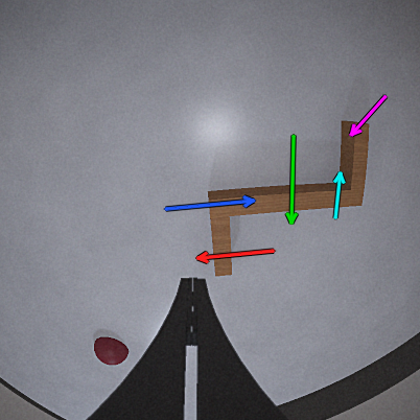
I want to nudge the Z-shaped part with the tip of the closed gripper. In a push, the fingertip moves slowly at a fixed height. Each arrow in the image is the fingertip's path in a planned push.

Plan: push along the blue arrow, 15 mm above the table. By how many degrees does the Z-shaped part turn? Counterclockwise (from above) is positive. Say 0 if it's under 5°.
0
